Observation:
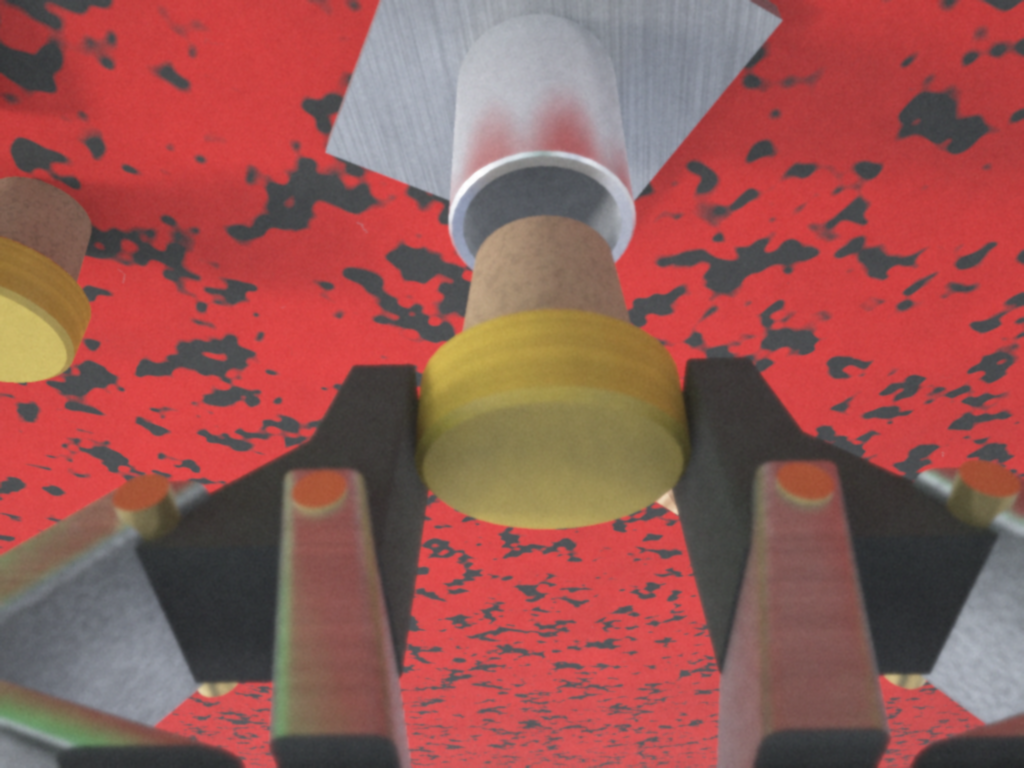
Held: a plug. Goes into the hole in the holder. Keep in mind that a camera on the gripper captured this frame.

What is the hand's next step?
It's lined up and straight, so push it straight in.

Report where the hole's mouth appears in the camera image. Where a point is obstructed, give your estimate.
(542, 230)

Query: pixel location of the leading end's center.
(543, 268)

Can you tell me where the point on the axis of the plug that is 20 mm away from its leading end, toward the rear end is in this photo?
(548, 389)

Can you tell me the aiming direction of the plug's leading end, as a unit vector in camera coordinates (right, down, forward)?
[-0.01, -0.81, 0.58]

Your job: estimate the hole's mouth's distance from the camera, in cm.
10.8 cm

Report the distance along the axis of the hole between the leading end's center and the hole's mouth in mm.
7.3 mm
